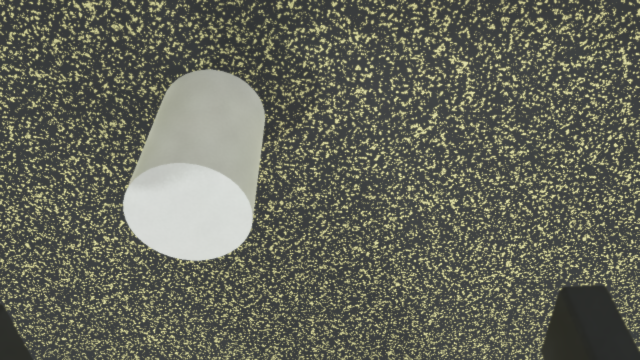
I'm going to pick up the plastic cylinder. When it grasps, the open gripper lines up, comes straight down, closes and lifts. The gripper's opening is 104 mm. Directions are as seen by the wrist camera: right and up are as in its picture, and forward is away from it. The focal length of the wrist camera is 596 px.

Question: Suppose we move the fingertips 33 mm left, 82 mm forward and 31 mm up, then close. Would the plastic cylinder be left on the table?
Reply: No.

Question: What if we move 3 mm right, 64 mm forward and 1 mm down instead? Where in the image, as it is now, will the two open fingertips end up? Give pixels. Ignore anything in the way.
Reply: (135, 283) and (475, 273)

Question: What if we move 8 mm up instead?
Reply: (22, 298) and (548, 282)

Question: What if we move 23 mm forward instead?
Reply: (71, 310) and (510, 297)
